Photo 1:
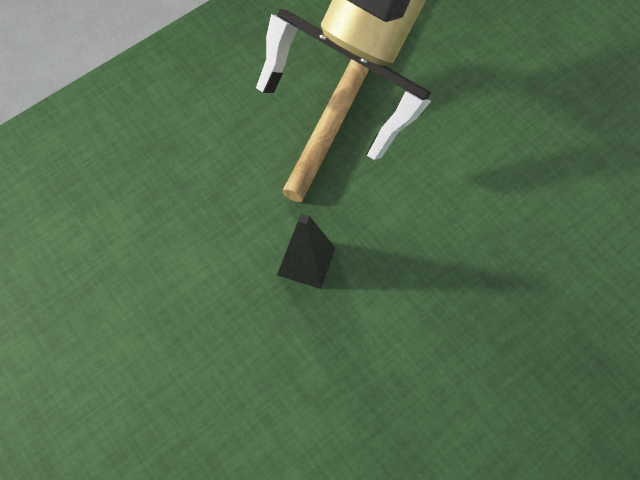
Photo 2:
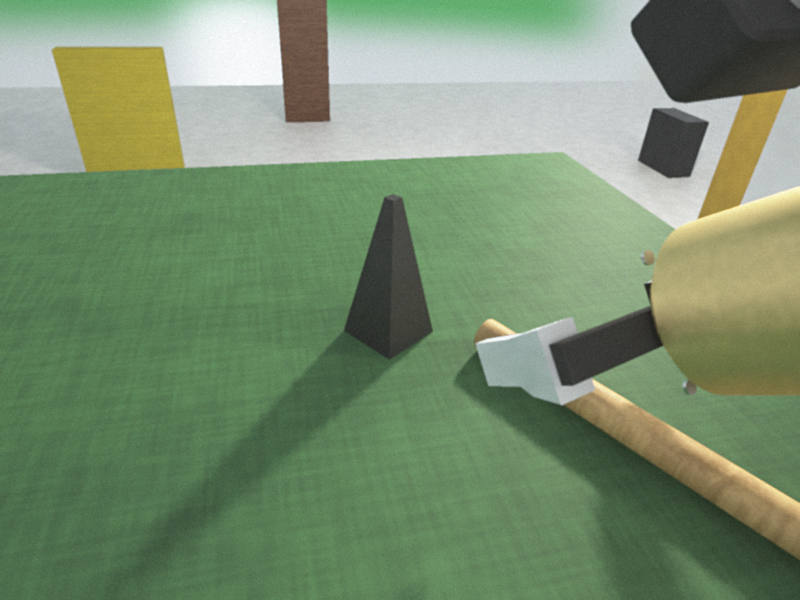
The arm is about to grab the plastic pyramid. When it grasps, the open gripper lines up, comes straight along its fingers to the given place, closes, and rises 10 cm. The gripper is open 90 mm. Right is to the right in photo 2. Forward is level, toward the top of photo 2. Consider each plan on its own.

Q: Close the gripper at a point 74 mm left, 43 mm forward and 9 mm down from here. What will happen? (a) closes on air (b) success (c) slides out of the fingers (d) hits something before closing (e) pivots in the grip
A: b

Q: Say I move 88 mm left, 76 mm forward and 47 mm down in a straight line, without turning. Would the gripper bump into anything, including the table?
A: Yes

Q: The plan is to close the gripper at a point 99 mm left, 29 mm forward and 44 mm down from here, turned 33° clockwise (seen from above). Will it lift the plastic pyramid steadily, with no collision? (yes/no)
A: no

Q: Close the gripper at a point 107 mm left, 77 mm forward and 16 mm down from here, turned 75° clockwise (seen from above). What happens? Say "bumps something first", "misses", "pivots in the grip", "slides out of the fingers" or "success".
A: bumps something first

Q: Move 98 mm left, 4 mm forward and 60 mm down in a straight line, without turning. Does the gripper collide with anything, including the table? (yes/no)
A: yes
